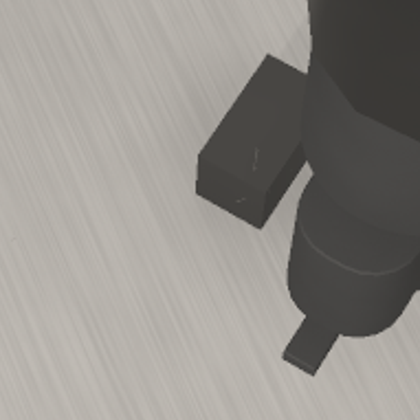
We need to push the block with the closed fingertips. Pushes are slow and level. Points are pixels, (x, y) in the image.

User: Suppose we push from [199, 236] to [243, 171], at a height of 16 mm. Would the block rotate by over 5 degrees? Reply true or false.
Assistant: false

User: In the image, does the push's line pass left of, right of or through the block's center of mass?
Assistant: Through it

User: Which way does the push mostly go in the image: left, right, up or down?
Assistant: up
